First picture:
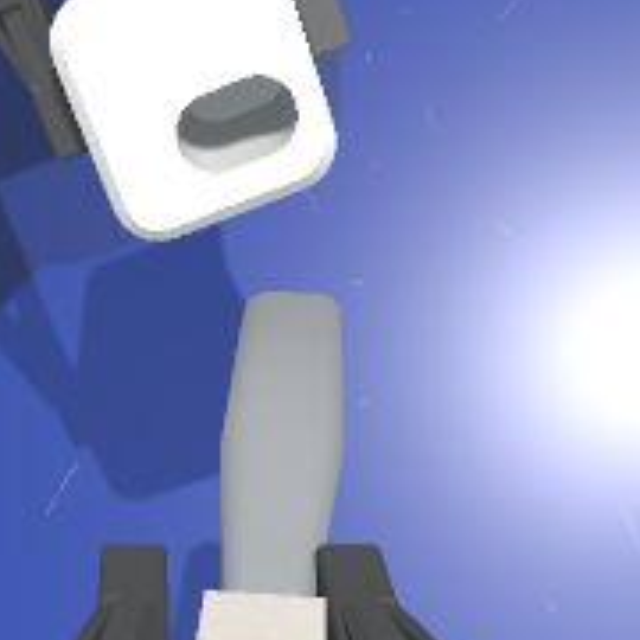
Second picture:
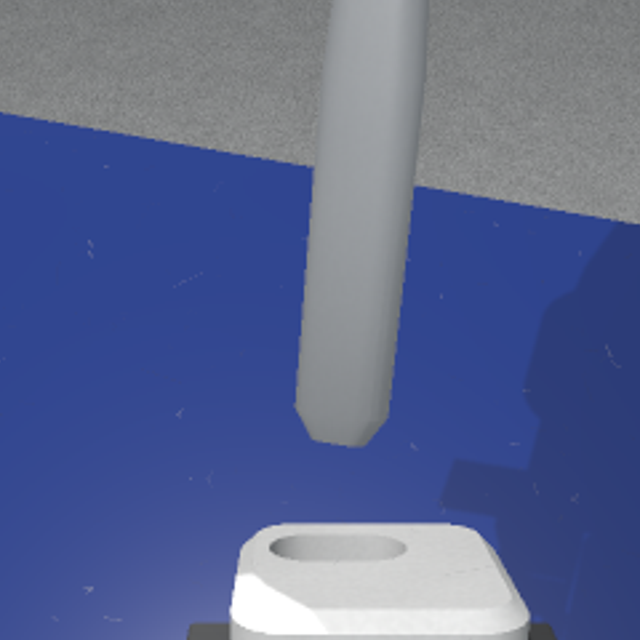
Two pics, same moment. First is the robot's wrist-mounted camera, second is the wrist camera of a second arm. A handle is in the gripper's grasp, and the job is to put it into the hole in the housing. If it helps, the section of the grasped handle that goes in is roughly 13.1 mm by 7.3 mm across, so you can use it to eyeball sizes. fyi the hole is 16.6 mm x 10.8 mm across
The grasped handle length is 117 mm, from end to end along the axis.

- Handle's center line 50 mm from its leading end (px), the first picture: (279, 469)
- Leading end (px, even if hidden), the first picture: (292, 308)
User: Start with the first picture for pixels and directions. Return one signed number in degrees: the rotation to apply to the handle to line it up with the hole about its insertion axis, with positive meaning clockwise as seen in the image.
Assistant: -22
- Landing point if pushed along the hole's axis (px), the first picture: (290, 291)
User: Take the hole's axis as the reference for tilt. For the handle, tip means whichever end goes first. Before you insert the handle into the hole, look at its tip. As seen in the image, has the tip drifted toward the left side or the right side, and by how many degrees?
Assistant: The right side, 5 degrees
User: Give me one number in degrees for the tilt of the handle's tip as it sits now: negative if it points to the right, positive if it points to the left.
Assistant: -5°
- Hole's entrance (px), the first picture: (236, 125)
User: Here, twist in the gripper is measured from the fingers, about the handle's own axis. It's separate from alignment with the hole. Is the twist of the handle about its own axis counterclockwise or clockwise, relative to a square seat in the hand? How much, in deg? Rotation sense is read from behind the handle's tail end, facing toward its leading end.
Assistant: 0°
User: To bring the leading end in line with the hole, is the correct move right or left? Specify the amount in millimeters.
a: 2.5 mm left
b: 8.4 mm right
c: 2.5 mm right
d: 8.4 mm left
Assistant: d
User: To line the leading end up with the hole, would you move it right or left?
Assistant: Left
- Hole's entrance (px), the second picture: (337, 547)
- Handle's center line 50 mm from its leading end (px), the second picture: (377, 35)
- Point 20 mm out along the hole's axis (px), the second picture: (340, 379)
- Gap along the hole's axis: 7.7 mm
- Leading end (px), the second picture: (338, 441)
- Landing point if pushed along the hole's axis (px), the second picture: (337, 495)
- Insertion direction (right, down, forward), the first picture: [0.06, -0.46, 0.89]
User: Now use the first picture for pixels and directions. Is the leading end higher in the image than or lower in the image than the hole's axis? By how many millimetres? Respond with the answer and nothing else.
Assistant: Lower, 22.7 mm
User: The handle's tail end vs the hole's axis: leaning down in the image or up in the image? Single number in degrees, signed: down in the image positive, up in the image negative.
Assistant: 1
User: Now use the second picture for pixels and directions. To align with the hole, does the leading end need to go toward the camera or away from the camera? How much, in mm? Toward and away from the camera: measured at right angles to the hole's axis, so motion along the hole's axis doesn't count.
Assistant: Toward, 24.2 mm
